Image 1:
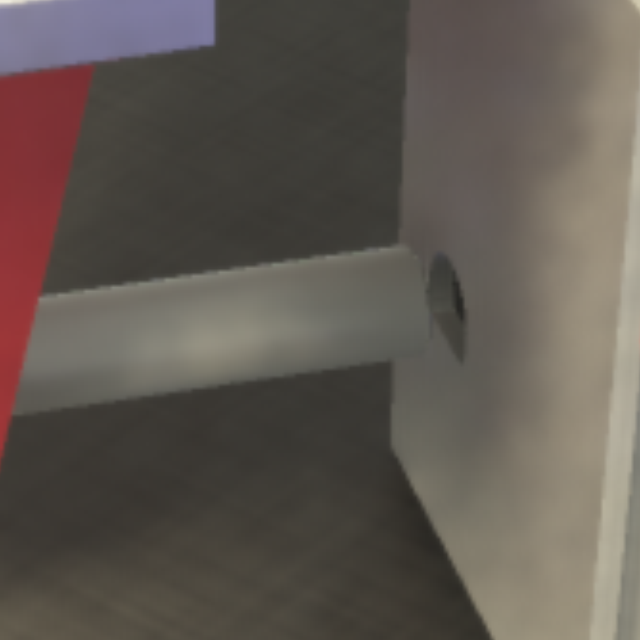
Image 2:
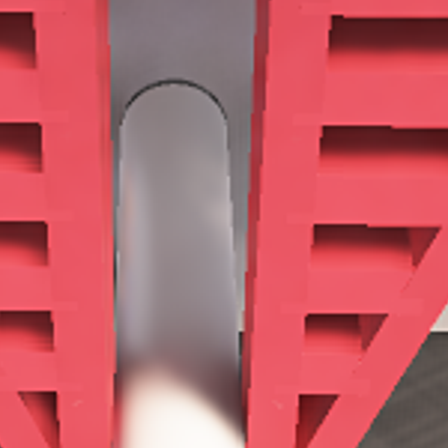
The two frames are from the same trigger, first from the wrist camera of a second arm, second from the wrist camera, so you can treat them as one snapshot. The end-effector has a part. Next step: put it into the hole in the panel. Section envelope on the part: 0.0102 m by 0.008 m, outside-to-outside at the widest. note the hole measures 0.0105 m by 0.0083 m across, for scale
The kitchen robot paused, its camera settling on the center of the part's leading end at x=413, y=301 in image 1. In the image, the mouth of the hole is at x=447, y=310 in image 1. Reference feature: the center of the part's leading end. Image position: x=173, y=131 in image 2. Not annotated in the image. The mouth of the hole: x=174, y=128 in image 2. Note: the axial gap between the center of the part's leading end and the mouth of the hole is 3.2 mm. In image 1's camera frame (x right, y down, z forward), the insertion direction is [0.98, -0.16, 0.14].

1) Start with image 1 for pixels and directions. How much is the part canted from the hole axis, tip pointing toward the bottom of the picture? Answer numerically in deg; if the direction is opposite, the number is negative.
0
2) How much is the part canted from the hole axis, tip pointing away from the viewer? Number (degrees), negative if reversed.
1
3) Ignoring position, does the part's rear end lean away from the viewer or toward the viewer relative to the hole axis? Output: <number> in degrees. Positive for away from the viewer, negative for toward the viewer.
-1
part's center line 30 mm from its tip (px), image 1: x=82, y=349
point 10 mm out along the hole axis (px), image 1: x=338, y=327
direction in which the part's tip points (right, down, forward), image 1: [0.97, -0.15, 0.16]
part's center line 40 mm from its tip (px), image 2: x=177, y=379
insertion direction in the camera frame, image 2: [0.01, -0.69, 0.72]
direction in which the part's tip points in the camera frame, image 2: [-0.01, -0.68, 0.74]
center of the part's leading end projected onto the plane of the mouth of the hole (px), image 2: x=174, y=114
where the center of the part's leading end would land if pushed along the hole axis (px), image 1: x=448, y=296
